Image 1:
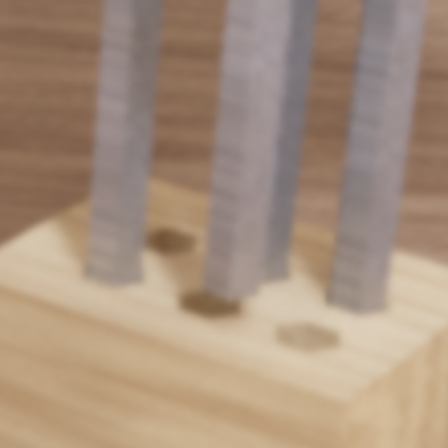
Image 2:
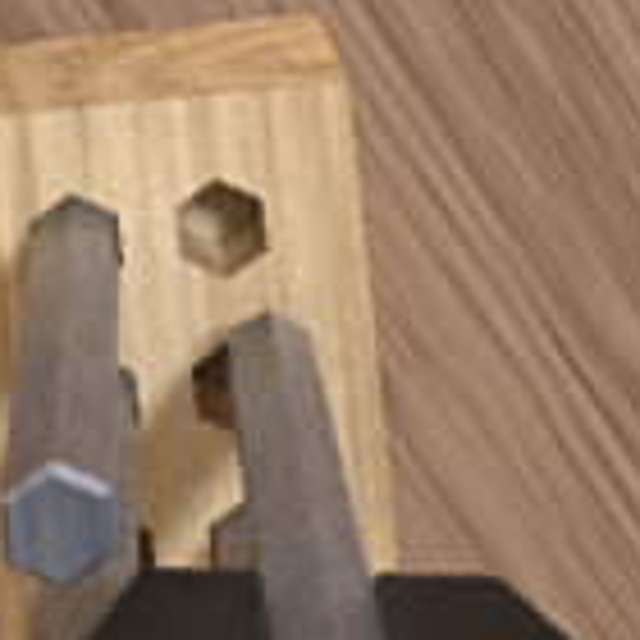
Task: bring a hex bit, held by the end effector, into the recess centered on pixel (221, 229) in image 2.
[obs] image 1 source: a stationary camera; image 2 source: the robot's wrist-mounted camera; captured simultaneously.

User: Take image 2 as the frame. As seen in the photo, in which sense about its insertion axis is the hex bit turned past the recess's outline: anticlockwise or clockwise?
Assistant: clockwise
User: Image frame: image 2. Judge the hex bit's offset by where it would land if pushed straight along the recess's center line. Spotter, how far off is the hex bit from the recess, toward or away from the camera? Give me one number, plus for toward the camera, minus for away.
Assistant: -7 mm
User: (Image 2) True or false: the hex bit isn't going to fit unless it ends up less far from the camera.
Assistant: True
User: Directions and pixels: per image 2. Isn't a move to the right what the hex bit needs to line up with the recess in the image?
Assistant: No
